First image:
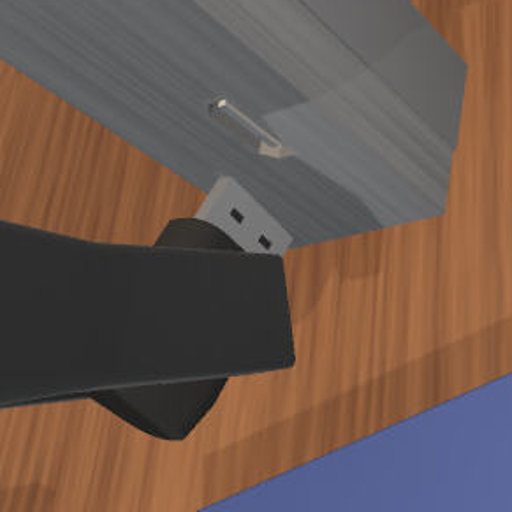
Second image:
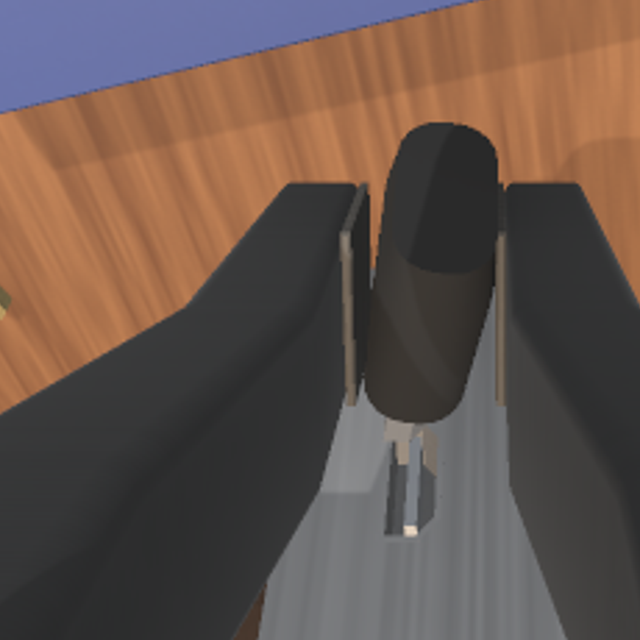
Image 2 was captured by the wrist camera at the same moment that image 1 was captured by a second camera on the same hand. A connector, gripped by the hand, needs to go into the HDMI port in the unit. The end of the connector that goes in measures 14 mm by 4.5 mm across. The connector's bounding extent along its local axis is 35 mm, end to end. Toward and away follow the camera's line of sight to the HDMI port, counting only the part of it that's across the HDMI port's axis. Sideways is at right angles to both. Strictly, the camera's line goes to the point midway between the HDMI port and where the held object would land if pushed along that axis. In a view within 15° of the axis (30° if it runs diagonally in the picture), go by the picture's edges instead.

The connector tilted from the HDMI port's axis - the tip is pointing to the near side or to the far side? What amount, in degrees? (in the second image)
12 deg to the far side
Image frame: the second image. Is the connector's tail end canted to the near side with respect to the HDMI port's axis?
yes
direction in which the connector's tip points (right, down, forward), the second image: [-0.15, 0.63, 0.76]
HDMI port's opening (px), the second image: [412, 475]
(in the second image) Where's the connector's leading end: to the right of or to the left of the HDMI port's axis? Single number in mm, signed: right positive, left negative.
0.3
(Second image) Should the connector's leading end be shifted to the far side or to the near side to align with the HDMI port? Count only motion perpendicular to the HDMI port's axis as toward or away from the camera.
near side
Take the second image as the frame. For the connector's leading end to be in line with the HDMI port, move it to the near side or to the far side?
near side
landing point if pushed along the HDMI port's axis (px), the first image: [268, 146]
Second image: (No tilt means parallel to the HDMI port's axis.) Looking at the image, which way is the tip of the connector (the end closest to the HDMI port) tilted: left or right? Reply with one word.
left
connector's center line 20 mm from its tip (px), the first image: [188, 317]
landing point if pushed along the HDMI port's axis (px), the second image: [412, 443]
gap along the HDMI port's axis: 11.3 mm
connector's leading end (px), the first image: [253, 208]
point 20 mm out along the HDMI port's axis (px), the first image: [218, 246]
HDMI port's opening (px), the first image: [247, 131]
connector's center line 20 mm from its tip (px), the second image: [427, 286]
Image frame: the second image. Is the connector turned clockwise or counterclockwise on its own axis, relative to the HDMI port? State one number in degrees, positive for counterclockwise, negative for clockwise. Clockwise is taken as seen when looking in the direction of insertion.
0
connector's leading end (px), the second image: [408, 381]
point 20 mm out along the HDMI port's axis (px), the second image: [404, 361]
